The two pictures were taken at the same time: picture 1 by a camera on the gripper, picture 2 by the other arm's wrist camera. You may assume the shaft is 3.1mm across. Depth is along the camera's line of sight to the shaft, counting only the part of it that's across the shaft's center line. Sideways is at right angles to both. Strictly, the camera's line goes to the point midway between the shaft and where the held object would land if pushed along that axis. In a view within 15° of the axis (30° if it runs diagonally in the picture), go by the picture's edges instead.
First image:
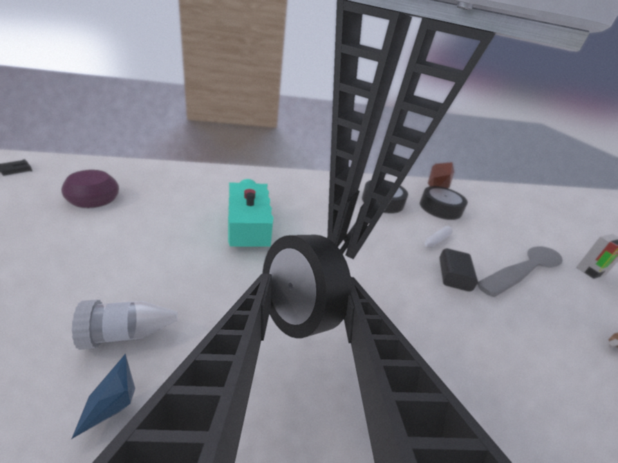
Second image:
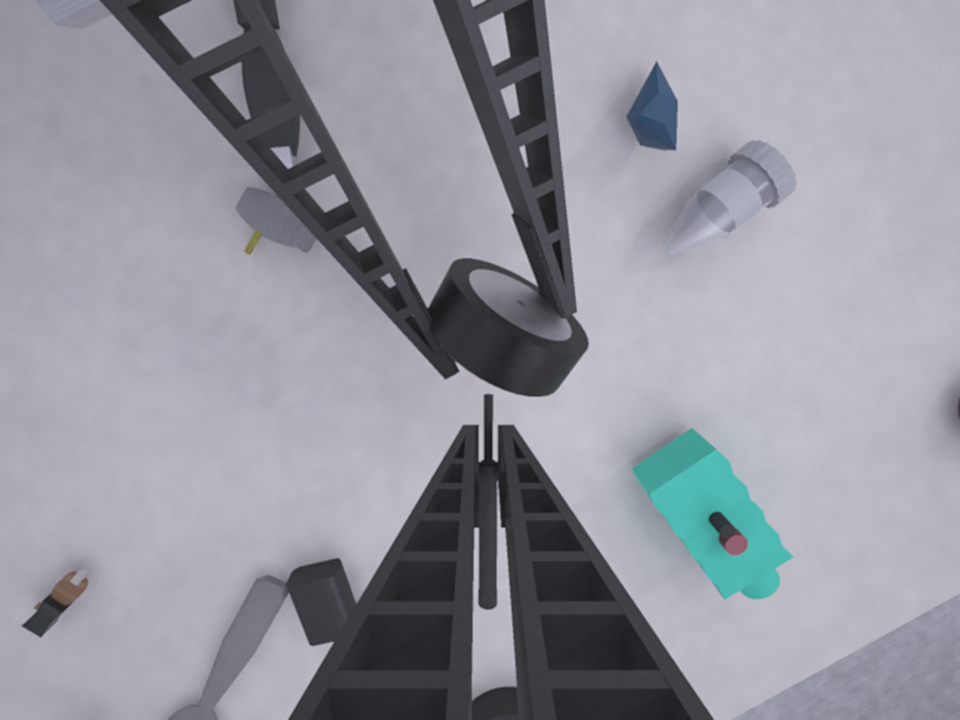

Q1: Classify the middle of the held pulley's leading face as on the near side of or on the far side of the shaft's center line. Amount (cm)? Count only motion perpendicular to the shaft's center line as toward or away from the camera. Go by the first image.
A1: 0.08 cm to the far side
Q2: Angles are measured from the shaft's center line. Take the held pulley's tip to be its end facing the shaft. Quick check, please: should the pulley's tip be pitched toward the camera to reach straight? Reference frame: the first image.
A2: Yes
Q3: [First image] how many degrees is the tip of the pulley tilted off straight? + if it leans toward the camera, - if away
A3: -13°
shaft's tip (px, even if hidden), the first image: (332,264)
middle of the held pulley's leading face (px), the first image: (316,282)
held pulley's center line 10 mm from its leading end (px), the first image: (301,284)
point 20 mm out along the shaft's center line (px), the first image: (316,288)
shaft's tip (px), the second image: (488,394)
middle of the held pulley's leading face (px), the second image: (494,346)
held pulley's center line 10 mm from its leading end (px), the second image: (510,321)
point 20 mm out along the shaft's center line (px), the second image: (488,332)
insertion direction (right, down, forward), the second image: [0.00, 0.98, 0.18]
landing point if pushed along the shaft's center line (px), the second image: (493,394)
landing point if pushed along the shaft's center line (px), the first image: (329,263)
